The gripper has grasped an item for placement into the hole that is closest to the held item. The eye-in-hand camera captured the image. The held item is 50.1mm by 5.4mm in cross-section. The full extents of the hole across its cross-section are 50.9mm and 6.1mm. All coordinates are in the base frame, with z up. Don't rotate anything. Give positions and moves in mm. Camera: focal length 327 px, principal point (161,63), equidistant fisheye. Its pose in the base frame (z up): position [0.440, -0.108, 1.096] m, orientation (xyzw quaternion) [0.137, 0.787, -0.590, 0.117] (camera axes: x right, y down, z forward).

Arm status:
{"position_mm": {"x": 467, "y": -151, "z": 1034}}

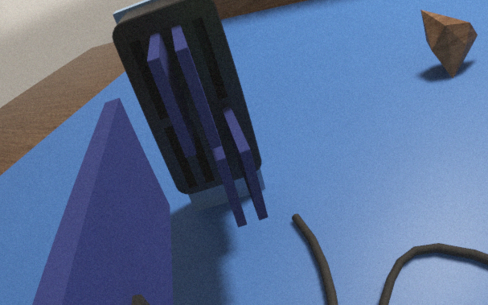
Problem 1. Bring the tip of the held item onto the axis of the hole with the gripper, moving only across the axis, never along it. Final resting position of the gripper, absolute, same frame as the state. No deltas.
{"x": 465, "y": -151, "z": 1035}
